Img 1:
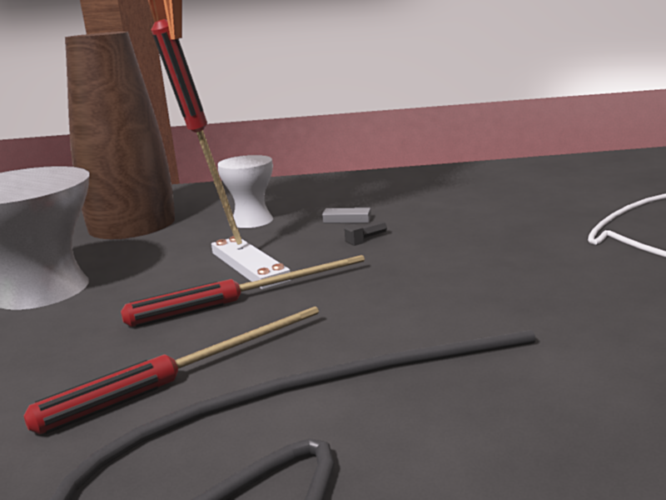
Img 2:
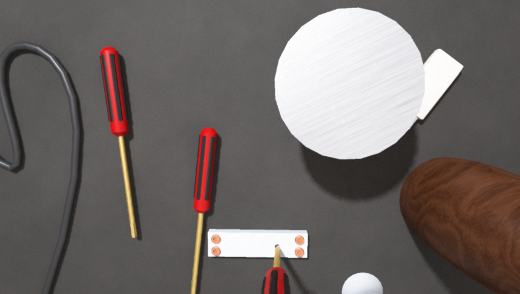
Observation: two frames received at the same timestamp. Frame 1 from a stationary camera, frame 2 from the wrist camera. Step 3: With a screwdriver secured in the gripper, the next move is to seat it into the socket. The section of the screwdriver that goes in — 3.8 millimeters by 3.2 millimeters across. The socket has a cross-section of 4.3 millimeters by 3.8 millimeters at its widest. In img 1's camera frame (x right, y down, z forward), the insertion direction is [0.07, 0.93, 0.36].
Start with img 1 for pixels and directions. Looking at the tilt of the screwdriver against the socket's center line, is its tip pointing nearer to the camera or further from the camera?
further
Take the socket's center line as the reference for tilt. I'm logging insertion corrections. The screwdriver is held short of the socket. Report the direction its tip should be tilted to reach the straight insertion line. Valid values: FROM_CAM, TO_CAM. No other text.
TO_CAM
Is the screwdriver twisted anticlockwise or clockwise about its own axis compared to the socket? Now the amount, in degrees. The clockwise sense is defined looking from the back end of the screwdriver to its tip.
Hard to tell from this view: somewhere between 34° clockwise and 9° anticlockwise. A closer look or another angle would help.
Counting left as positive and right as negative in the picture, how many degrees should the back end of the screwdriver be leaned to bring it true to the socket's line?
-11°
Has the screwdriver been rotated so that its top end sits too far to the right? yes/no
no
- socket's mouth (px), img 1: [240, 248]
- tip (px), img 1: [239, 243]
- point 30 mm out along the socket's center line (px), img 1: [233, 199]
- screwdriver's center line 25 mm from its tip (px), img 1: [226, 205]
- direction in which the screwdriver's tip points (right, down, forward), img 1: [0.24, 0.85, 0.48]
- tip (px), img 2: [277, 249]
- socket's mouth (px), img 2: [277, 246]
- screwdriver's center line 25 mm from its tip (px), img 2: [277, 256]
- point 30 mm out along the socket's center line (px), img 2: [278, 267]
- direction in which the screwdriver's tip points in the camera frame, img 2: [0.06, 0.10, 0.99]
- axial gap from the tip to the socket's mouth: 3.2 mm
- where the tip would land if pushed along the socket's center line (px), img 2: [277, 247]
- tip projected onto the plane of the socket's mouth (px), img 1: [240, 248]
